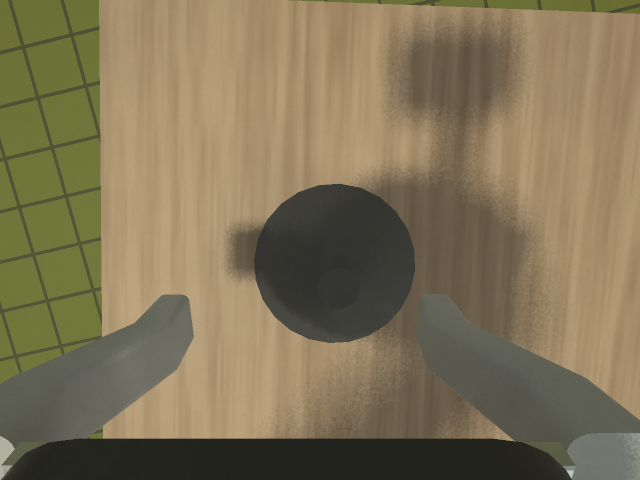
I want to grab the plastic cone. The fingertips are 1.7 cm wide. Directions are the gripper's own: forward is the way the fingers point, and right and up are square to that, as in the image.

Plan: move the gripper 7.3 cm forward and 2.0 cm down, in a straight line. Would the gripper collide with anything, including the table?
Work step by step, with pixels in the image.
Path of the gripper's tip: (304, 318) to (311, 274)
Height above the table: 7.8 cm to 0.2 cm
After 5.2 cm, a finger hits the plastic cone at (391, 278).
Answer: Yes
